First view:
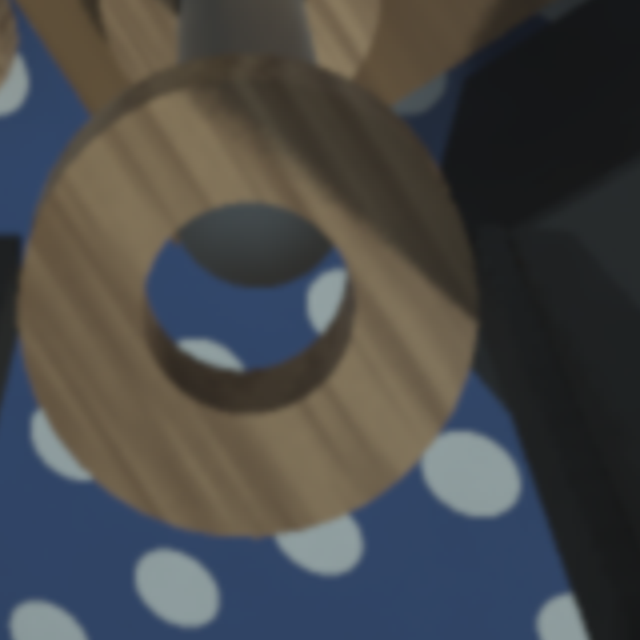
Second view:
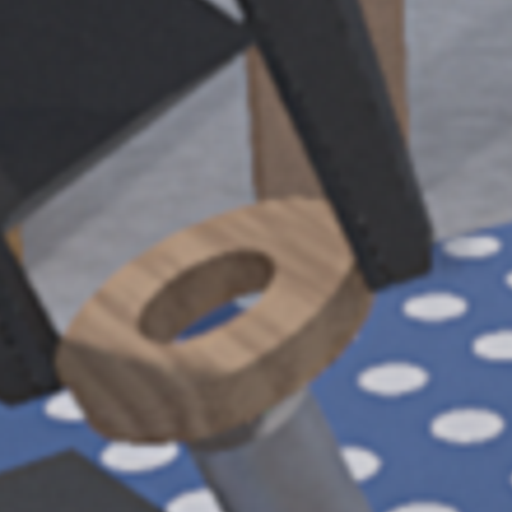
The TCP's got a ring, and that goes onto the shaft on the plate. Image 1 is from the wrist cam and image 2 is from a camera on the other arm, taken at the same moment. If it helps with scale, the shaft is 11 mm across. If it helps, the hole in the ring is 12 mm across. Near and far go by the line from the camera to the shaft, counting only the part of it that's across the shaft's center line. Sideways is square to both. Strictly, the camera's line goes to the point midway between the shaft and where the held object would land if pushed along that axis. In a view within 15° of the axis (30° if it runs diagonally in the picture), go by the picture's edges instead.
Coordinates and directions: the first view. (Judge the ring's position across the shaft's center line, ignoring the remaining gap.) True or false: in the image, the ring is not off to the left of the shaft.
False

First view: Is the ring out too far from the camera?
Yes
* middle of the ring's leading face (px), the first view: [244, 268]
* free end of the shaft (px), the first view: [258, 201]
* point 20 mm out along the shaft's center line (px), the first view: [274, 380]
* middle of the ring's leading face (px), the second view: [230, 339]
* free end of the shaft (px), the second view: [242, 406]
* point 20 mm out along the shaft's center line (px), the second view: [138, 206]
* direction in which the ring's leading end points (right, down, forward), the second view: [0.34, 0.83, 0.44]
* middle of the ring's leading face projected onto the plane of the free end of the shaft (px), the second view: [256, 391]
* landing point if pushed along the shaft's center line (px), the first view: [242, 227]
